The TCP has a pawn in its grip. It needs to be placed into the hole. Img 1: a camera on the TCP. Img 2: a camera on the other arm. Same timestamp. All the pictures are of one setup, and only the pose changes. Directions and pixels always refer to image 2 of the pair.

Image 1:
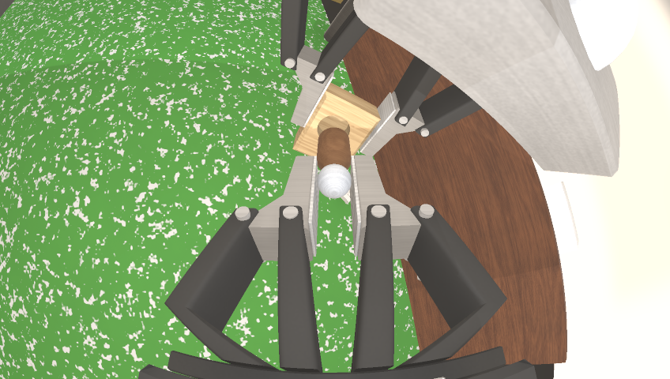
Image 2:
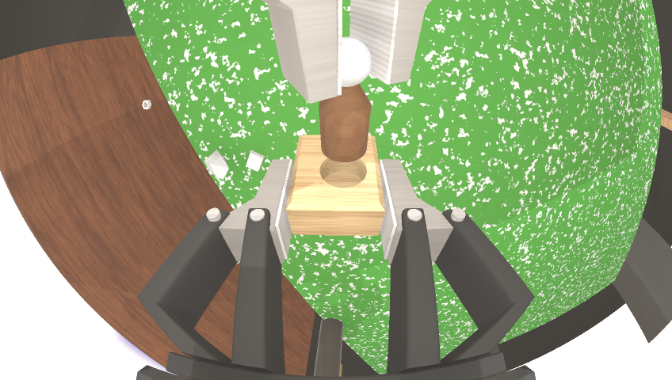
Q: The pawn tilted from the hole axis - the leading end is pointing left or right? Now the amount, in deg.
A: 0°
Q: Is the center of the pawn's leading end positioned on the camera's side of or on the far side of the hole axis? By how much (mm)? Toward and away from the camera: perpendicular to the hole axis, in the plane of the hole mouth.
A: 0.0 mm
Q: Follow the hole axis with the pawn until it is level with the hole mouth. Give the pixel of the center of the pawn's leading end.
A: (343, 169)
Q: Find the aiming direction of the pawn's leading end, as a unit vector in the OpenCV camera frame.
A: [0.00, 0.64, 0.77]

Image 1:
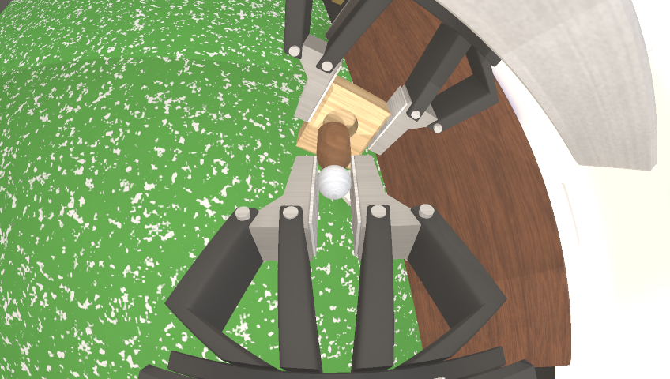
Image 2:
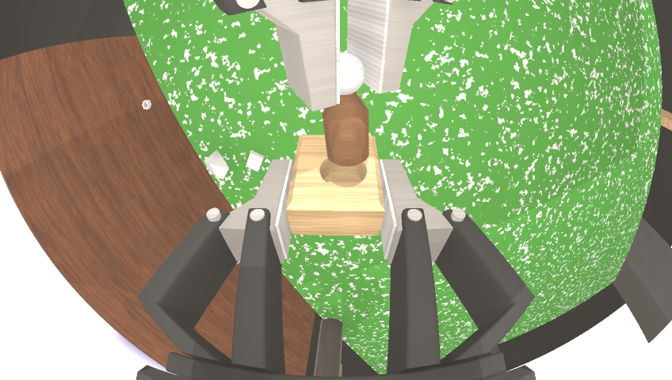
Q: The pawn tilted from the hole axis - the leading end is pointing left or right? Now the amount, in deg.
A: right, 5°
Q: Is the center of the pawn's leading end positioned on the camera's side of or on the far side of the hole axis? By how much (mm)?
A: far side, 4.2 mm
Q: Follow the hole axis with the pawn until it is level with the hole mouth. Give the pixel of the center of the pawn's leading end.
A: (347, 162)
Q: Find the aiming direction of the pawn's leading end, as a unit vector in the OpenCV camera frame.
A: [0.08, 0.74, 0.67]
